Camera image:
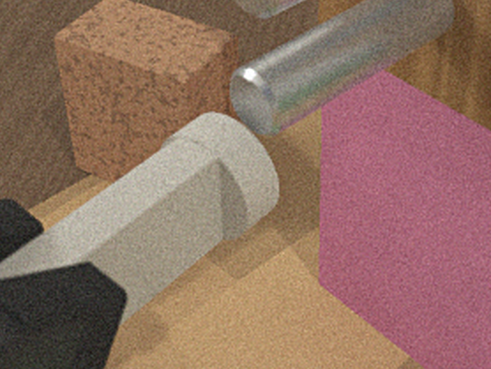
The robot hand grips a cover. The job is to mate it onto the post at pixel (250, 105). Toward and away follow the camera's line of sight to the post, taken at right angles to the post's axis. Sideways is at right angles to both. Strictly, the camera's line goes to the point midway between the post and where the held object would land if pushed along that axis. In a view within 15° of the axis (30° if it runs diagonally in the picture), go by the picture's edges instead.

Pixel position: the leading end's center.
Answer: (235, 163)
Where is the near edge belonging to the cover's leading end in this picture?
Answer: (264, 146)
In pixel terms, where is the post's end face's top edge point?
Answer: (234, 77)
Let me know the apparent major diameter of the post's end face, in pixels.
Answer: 64
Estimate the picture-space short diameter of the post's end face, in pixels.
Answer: 33
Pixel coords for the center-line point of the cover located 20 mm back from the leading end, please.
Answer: (150, 228)
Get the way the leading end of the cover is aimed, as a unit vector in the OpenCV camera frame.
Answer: [0.63, -0.44, 0.64]
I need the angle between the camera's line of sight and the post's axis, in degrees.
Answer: 60
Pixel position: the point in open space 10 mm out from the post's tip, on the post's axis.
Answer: (202, 132)
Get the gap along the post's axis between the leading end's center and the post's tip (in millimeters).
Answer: 1
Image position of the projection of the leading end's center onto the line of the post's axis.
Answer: (244, 109)
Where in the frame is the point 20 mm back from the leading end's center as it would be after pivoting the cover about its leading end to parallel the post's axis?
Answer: (140, 220)
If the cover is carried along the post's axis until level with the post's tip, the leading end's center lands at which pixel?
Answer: (241, 159)
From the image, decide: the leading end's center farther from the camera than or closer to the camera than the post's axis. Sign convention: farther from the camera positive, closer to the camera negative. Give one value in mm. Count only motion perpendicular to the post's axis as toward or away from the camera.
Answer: 12
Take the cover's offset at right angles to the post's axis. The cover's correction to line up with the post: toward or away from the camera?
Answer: Toward
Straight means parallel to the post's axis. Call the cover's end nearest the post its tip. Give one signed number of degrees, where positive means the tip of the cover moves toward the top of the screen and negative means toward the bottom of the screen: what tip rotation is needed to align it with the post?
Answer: -5
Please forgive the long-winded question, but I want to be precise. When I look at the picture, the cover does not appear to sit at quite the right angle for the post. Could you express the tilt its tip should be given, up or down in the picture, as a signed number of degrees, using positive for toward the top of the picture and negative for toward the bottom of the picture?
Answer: -5°
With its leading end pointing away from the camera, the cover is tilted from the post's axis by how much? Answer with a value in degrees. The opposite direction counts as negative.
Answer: 5
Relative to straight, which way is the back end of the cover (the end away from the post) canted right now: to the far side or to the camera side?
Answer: Camera side
